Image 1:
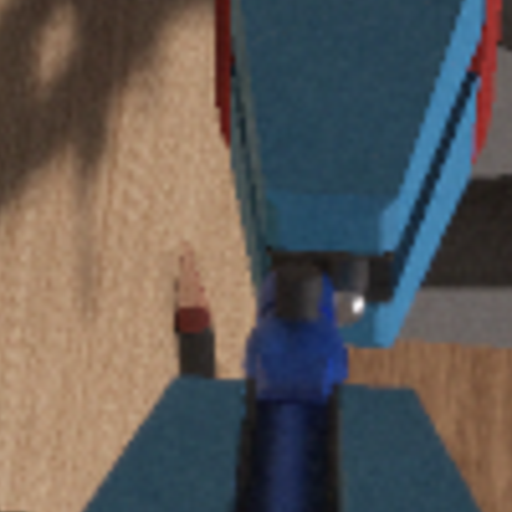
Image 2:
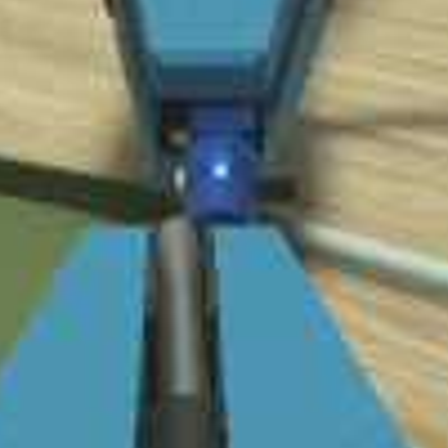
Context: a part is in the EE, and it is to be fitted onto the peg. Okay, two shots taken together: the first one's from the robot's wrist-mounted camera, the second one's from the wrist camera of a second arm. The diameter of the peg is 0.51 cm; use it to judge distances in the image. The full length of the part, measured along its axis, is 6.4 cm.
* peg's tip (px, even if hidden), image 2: [176, 232]
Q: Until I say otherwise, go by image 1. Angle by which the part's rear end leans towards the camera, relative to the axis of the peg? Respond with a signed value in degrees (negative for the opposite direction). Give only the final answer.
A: 4
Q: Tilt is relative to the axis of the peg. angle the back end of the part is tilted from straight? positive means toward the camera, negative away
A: +4°
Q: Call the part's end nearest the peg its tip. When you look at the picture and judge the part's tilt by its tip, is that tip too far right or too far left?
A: The tip is too far left.
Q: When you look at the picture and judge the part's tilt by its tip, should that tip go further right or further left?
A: The tip should go further right.
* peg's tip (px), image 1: [343, 311]
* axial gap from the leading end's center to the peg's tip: 8.7 mm
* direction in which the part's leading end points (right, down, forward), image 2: [-0.03, 0.48, -0.88]
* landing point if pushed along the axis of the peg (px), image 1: [301, 269]
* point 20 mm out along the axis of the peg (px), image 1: [336, 386]
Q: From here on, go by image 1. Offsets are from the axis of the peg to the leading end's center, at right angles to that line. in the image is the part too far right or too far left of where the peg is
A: too far left
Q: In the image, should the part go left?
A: No
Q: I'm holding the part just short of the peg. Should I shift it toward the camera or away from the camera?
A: I should shift it away from the camera.
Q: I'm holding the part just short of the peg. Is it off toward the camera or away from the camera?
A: It's off toward the camera.
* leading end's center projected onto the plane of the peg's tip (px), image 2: [222, 272]
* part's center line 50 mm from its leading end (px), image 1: [287, 498]
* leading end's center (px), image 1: [297, 299]
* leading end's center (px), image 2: [218, 241]
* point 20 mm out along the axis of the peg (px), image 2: [173, 169]
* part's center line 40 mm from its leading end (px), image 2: [221, 119]
